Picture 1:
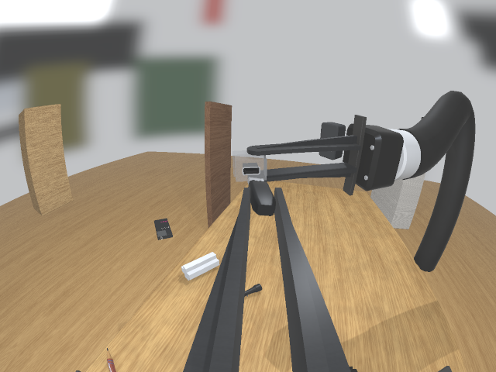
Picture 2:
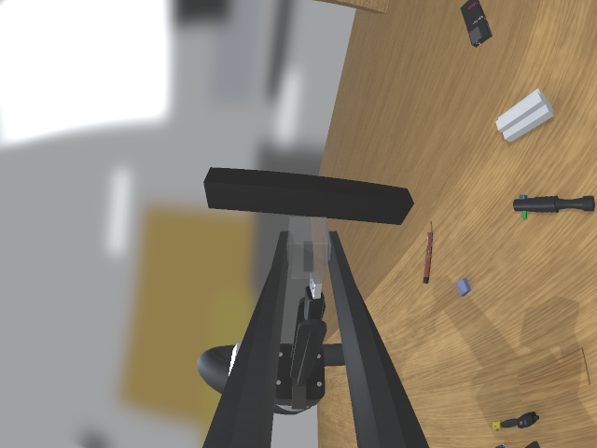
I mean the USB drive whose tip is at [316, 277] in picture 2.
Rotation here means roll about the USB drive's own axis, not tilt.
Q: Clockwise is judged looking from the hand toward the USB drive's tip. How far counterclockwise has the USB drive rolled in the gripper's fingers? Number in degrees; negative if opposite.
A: -11
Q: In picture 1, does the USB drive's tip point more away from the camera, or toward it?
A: away
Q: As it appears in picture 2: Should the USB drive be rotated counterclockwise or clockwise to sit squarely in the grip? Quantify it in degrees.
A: clockwise, 11°
